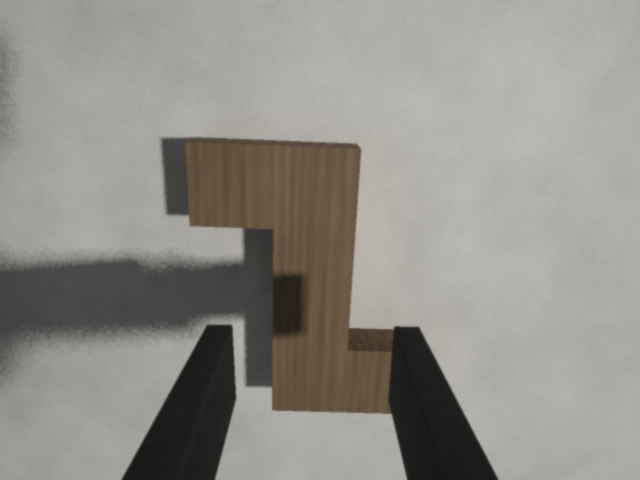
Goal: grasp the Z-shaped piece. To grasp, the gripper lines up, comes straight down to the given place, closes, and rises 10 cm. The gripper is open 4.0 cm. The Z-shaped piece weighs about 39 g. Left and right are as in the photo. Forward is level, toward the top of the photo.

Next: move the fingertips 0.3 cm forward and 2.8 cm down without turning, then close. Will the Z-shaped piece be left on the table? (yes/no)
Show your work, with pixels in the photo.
Open fingertips: (248, 303) and (375, 305)
Their height above the table: 2.7 cm
Way in: clear.
Between the pads: nothing. They close 1.1 cm short of it.
Answer: yes

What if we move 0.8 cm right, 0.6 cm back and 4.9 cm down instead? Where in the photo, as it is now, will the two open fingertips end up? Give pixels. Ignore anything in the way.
(280, 298) and (389, 299)

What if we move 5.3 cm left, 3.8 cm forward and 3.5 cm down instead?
(71, 190) and (204, 192)

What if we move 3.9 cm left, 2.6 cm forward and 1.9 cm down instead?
(99, 242) and (244, 244)

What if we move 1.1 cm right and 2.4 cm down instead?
(283, 318) and (413, 319)

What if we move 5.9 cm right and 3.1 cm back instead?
(454, 459) and (596, 460)

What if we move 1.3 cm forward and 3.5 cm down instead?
(251, 265) and (375, 266)

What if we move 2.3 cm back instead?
(239, 436) and (386, 437)
